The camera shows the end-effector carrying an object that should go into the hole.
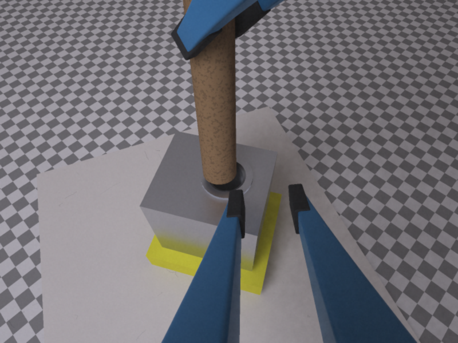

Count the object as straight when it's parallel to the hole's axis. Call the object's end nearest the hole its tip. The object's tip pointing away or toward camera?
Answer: toward
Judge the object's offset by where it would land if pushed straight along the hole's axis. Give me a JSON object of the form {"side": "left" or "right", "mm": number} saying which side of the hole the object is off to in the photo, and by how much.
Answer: {"side": "left", "mm": 3.9}
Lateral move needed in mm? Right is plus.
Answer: 3.9 mm
